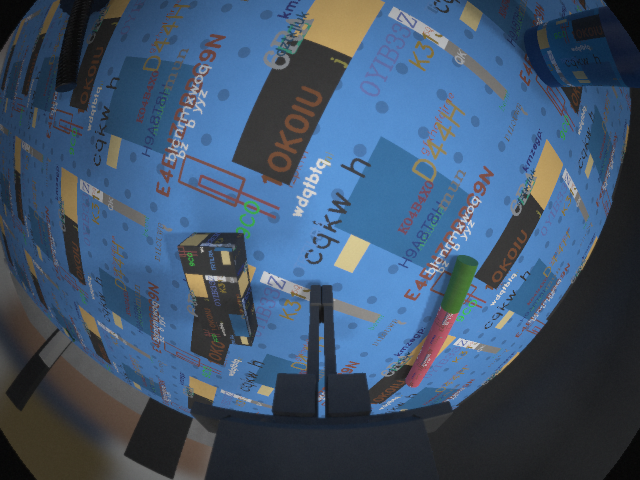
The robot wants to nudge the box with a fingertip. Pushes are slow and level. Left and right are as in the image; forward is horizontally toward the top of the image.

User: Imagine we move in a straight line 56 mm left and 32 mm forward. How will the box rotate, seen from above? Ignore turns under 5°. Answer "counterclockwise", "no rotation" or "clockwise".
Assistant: counterclockwise

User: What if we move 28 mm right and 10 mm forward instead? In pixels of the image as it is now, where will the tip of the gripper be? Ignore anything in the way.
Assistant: (365, 281)
